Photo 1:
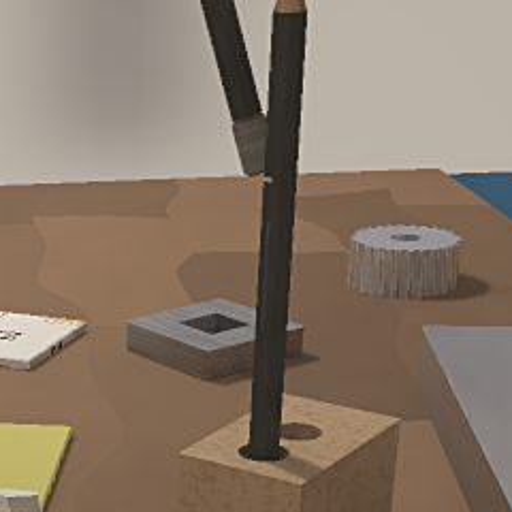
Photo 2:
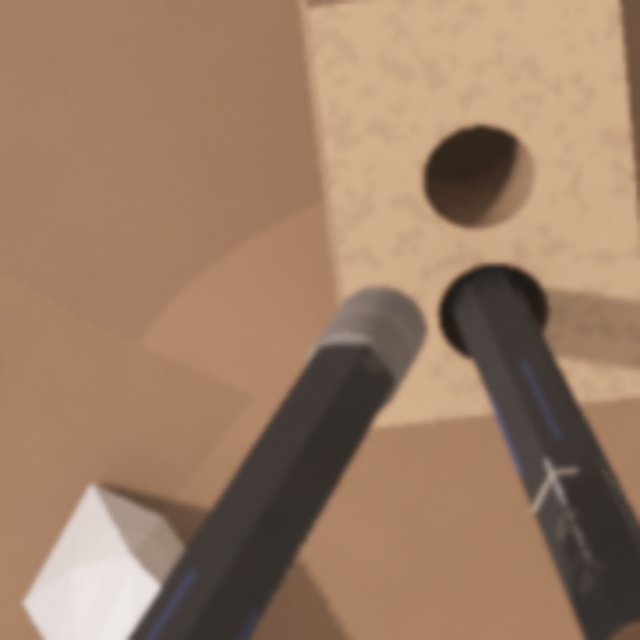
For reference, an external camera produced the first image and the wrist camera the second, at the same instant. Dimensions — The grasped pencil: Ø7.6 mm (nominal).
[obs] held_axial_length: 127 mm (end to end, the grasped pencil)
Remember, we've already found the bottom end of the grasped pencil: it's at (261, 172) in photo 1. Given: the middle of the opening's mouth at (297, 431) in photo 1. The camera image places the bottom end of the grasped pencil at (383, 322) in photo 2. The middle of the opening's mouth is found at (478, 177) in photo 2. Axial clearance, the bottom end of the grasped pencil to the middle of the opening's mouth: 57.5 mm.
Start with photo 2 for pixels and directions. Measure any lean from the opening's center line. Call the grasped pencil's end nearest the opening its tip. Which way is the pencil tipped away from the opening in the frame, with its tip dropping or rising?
rising
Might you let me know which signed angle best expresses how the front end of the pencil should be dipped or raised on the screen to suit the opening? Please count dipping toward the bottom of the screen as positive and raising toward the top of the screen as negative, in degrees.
+8°
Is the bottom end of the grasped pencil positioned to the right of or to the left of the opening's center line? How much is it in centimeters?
left, 1.4 cm
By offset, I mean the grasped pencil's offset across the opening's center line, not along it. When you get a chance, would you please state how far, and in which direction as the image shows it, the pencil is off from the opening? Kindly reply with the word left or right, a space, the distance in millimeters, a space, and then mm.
left 14 mm
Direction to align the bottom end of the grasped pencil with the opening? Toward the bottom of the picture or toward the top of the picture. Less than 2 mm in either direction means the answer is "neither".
neither
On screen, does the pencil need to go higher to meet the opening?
Yes
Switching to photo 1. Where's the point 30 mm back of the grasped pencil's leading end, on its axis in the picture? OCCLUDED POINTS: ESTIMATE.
(226, 36)
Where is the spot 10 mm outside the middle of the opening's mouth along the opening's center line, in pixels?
(299, 390)
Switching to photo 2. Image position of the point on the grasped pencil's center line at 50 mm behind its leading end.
(218, 591)
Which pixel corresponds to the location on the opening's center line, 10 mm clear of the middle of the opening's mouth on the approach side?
(489, 198)
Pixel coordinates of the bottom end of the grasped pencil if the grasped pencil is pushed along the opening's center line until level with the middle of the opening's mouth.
(341, 178)
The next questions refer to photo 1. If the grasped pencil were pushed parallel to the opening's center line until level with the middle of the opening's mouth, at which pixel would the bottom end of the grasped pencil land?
(248, 417)
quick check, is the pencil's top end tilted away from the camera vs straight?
yes
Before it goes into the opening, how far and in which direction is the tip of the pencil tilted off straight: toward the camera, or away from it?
4° toward the camera
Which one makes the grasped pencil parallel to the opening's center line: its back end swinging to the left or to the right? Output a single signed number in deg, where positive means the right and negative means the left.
17
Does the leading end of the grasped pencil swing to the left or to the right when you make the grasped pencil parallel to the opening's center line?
left
